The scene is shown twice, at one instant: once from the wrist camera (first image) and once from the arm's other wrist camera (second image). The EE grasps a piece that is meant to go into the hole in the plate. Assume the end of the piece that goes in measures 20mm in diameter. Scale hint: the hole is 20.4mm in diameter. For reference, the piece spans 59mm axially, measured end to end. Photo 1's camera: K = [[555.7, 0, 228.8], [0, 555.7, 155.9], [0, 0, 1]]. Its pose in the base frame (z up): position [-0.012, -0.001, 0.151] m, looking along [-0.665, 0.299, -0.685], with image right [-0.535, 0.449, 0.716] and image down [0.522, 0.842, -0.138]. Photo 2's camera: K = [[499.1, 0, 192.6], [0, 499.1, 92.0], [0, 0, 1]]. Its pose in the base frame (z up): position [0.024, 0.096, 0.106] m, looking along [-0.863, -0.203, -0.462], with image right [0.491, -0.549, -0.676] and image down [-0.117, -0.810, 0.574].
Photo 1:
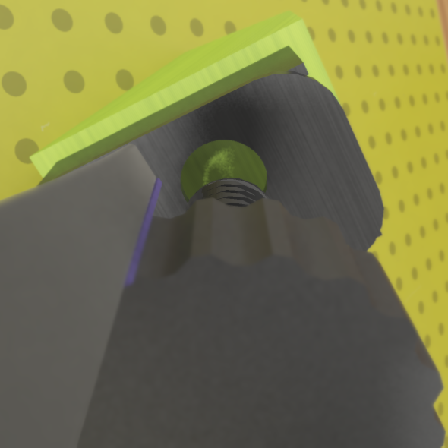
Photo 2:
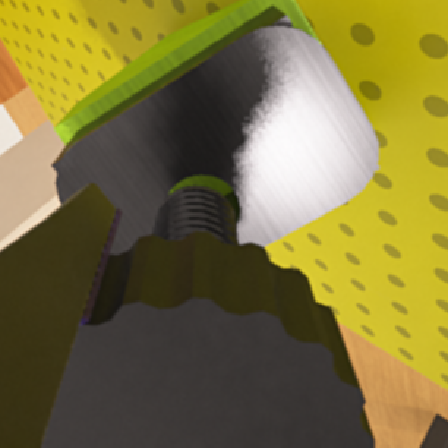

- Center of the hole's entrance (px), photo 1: (223, 181)
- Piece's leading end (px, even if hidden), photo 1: (229, 218)
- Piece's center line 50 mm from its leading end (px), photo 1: (235, 382)
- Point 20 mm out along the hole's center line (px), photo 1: (224, 218)
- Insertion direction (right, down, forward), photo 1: [-0.02, -0.33, 0.95]
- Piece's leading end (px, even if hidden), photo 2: (196, 220)
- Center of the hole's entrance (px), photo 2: (202, 210)
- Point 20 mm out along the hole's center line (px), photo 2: (201, 252)
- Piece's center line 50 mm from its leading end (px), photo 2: (189, 395)
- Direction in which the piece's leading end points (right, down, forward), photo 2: [0.03, -0.27, 0.96]
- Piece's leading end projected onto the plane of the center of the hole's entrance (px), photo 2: (197, 197)
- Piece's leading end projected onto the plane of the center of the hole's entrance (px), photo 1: (228, 196)
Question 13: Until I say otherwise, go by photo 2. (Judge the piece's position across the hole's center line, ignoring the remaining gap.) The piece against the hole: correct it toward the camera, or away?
away
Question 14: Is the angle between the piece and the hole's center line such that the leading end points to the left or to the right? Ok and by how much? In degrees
Left, 0.2 deg
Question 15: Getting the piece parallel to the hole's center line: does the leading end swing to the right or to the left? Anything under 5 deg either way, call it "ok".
ok
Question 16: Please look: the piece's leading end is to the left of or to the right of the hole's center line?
Left
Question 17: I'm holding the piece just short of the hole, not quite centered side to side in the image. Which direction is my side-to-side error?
Leftward.
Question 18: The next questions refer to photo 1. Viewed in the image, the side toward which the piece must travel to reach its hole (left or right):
Left
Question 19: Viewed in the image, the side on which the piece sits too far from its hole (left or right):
Right
